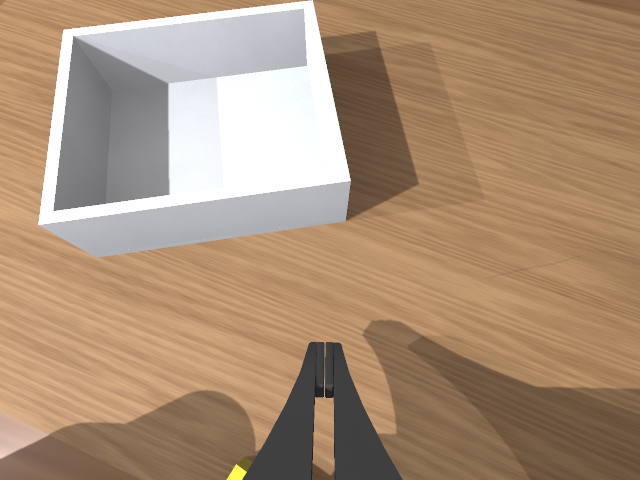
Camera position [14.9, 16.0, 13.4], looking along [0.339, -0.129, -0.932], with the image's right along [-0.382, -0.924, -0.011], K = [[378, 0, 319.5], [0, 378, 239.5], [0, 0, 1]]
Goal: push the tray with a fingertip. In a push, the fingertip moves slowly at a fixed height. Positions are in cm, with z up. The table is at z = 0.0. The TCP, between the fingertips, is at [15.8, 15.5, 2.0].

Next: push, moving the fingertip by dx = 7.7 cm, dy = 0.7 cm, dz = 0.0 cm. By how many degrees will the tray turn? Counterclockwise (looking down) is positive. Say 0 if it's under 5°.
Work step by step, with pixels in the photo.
The push goes from [325, 347] to [223, 149].
In the photo, it goes mostly up.
The center of mass is at [209, 133]. Projected to the push's height, it's at [202, 118].
The push's line passes through the center of mass.
Pushing up, through the center of mass, slides it with almost no turn.
Answer: 0
